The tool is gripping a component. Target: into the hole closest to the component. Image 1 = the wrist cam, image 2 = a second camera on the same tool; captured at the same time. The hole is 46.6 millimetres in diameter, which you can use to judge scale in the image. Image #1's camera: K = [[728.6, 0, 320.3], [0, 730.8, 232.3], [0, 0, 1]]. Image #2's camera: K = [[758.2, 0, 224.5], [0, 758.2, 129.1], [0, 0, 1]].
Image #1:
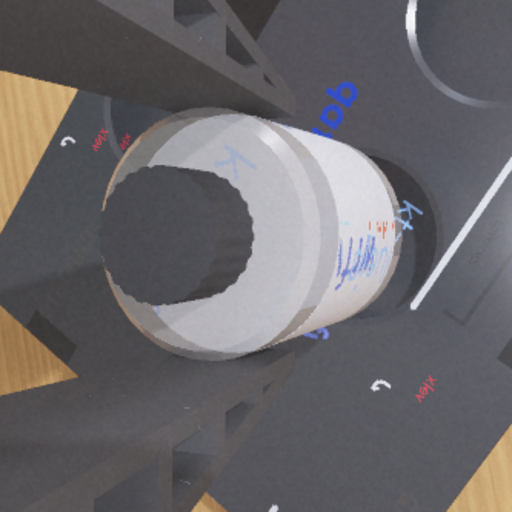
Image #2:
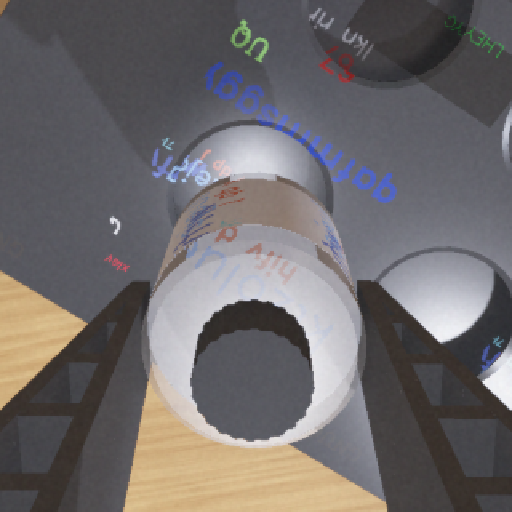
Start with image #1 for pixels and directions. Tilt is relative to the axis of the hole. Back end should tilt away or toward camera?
toward
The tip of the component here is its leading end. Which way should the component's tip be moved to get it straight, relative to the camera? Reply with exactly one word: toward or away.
away
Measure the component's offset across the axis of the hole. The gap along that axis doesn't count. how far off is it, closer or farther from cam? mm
closer, 1.4 mm
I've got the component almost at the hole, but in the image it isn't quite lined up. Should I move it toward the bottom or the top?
bottom
